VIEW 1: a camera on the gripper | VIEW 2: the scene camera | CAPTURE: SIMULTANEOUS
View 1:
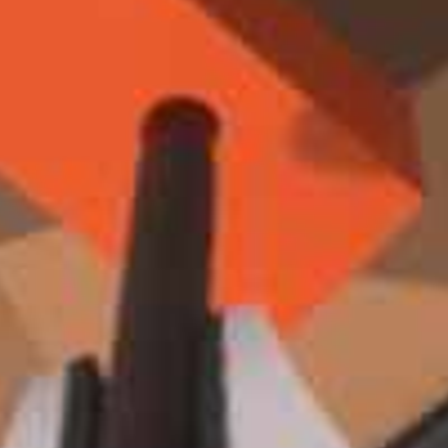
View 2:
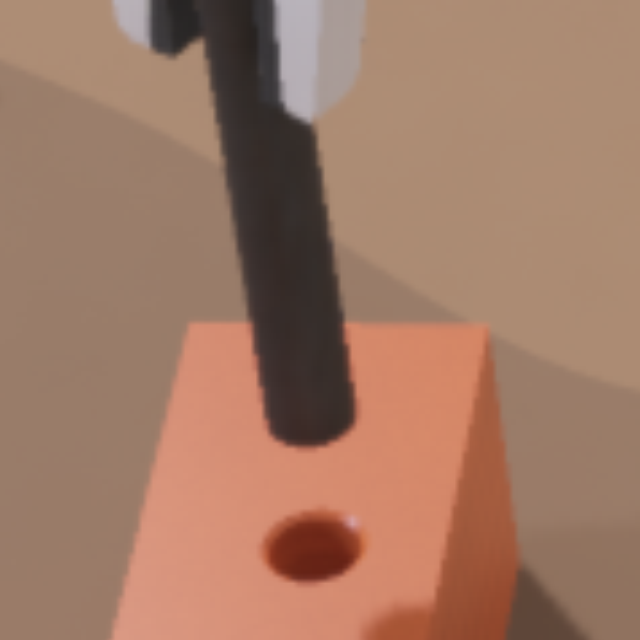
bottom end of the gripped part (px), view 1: [177, 170]
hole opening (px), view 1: [182, 135]
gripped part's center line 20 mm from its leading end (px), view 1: [167, 274]
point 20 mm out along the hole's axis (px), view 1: [174, 230]
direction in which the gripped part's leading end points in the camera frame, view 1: [0.04, -0.44, 0.90]
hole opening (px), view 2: [314, 546]
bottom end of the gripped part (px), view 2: [311, 417]
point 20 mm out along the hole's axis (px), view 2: [280, 334]
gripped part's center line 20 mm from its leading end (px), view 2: [277, 198]
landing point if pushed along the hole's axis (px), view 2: [330, 536]
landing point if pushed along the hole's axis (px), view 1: [181, 119]

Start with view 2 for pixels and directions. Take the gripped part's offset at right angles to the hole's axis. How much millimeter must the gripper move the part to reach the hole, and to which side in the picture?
1 mm to the left

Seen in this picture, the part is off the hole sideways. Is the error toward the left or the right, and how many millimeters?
Toward the right, 1 mm

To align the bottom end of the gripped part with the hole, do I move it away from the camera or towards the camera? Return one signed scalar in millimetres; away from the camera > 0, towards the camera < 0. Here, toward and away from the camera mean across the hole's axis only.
-1
